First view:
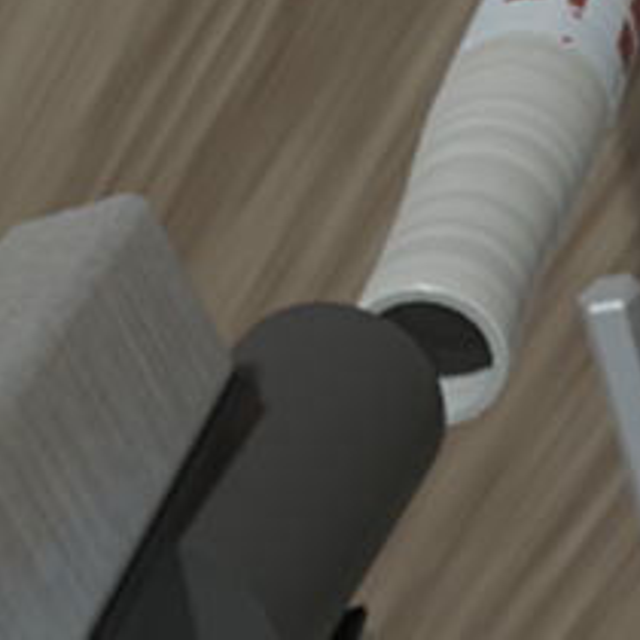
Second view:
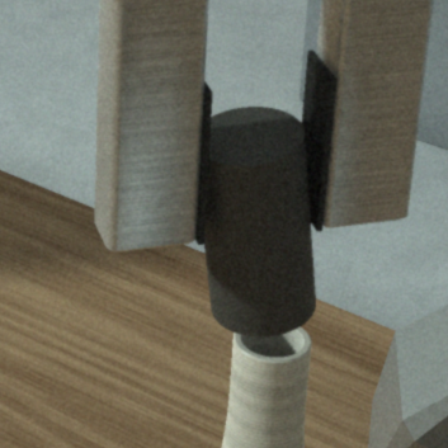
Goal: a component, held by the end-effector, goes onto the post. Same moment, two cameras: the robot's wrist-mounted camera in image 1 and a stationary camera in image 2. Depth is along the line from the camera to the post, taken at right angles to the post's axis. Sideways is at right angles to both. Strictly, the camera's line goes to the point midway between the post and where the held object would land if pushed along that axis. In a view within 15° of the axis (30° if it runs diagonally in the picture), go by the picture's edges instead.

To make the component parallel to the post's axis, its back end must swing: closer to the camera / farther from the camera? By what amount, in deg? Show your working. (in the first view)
Leading end at [334, 405]
20 mm back along its center line: [224, 556]
If it were straight, that would be at [249, 593]
The difference has a component of 24.5 px closer to the camera
At about 13.08 px/mm, that's 24.5 / 13.08 = 1.9 mm
Its back end leans asin(1.9 / 20) = 5° that way, so its leading end points farther from the camera
Answer: 5° farther
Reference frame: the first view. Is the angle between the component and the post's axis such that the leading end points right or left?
Right
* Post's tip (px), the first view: [425, 358]
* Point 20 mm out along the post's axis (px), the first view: [356, 529]
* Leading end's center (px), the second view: [263, 306]
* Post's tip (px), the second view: [272, 338]
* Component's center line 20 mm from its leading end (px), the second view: [254, 200]
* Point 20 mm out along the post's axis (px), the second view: [281, 233]
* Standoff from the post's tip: 9.0 mm
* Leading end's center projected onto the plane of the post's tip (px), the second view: [259, 353]
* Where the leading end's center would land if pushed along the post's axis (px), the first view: [367, 334]
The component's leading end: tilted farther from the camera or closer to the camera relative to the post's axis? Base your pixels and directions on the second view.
Farther
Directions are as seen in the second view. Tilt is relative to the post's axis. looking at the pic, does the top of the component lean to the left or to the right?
left
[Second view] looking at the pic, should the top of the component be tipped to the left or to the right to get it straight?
right
